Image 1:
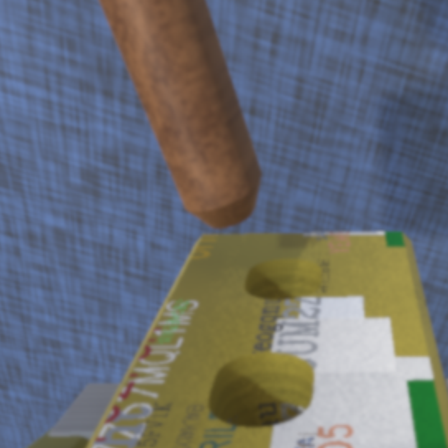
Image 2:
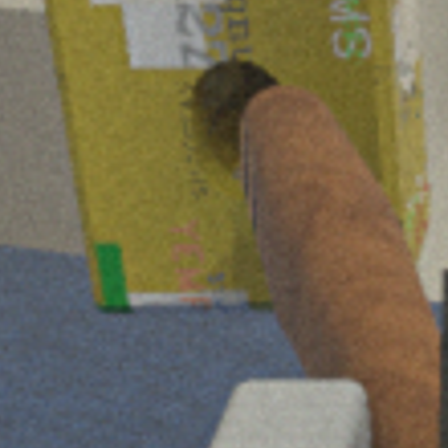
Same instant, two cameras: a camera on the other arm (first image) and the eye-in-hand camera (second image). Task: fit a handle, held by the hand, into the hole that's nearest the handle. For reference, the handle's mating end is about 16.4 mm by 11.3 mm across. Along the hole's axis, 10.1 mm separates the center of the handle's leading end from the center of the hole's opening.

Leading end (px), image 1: (233, 215)
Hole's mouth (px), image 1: (284, 278)
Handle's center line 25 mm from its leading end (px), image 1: (165, 29)
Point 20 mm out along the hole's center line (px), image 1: (273, 146)
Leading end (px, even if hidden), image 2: (285, 150)
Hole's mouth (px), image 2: (242, 131)
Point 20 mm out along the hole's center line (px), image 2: (210, 168)
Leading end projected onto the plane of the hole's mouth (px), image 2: (298, 132)
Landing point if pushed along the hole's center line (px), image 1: (241, 277)
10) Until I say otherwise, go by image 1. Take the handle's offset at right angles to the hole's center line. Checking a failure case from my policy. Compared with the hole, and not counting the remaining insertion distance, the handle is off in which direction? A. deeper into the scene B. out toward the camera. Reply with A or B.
A
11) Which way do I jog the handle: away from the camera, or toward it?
toward
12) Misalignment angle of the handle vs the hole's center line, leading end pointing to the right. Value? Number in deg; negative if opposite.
13.8
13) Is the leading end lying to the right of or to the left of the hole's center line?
Left
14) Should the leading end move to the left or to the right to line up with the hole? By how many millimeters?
Right, 7 mm
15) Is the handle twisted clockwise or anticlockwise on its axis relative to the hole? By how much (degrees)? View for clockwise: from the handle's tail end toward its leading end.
Clockwise, 5.1°
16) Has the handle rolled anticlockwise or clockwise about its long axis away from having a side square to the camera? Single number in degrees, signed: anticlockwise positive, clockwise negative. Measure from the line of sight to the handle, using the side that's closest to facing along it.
-19.1
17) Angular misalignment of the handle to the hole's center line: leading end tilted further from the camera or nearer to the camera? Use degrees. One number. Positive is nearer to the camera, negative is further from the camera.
-0.6
